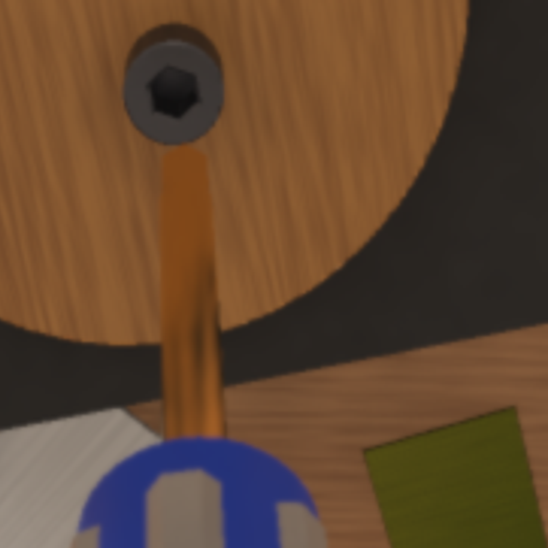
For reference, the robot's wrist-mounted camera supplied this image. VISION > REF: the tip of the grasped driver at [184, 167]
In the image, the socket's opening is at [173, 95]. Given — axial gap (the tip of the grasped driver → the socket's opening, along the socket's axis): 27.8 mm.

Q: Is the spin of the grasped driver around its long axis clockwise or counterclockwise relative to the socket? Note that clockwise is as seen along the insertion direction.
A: Clockwise
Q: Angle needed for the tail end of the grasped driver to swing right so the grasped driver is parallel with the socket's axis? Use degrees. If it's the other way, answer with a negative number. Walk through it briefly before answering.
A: Leading end at [184, 167]
50 mm back along its center line: [192, 382]
If it were straight, that would be at [183, 342]
The difference has a component of 9.6 px right
At about 9.88 px/mm, that's 9.6 / 9.88 = 1.0 mm
Its tail end leans asin(1.0 / 50) = 1° that way, so its leading end points left
So: -1
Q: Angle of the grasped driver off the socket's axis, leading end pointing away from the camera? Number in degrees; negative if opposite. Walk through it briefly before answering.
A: If it were straight, the grasped driver would be seen about 19° from end-on
It's seen about 24° from end-on
Its tail end leans 24 - 19 = 5° away from the camera, so its leading end points towards the camera
So: -5
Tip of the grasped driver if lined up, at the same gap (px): [172, 168]
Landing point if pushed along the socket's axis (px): [184, 93]
